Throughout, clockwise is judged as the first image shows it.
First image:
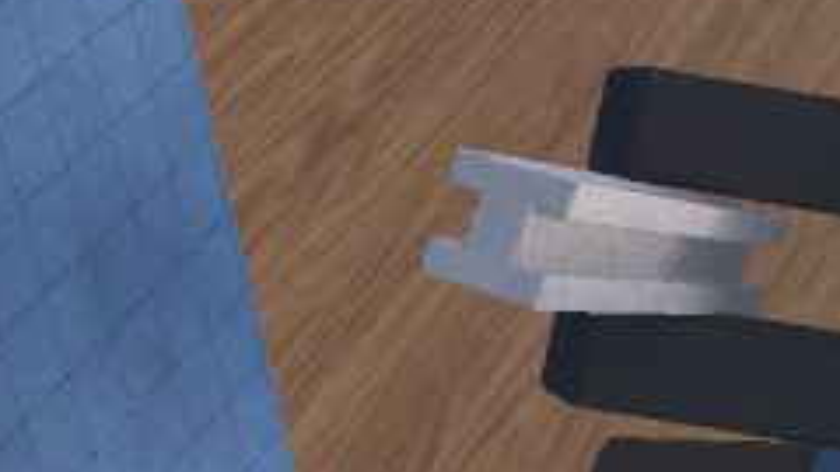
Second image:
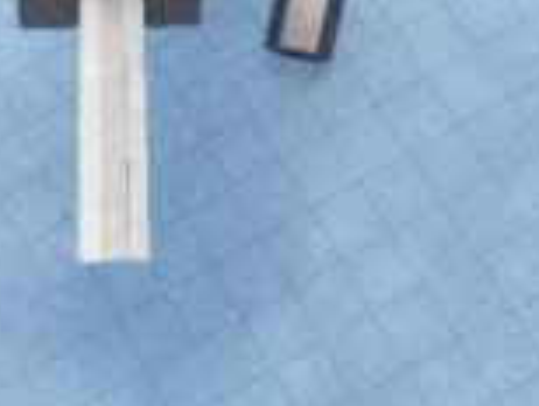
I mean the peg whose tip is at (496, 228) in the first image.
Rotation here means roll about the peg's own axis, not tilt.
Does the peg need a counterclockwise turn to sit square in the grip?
yes
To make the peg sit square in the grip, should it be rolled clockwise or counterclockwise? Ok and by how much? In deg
counterclockwise, 7°
